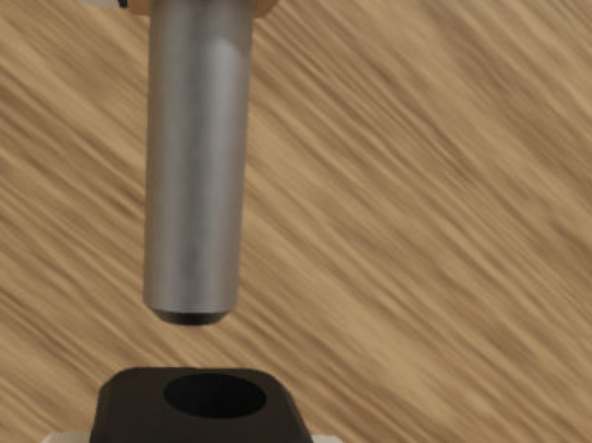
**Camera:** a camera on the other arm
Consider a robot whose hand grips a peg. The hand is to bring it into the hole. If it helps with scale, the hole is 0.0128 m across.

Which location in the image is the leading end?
(189, 318)
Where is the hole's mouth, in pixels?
(214, 394)
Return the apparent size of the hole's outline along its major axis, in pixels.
104 px
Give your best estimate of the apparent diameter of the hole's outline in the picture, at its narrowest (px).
45 px
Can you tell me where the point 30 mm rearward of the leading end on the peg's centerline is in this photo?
(199, 57)
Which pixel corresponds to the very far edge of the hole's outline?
(214, 373)
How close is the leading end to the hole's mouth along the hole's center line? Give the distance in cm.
0.92 cm
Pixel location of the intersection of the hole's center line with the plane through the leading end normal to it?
(218, 324)
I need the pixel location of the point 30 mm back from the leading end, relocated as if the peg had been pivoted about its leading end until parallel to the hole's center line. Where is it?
(198, 54)
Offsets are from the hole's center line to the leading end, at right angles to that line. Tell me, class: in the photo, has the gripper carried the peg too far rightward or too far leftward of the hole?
It has carried it too far leftward.
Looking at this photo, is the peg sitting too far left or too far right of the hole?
It's sitting too far left.
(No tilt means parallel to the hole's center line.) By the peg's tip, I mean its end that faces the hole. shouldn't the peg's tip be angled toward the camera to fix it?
no
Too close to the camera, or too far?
Too far.
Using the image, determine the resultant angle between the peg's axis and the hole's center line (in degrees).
5.6°
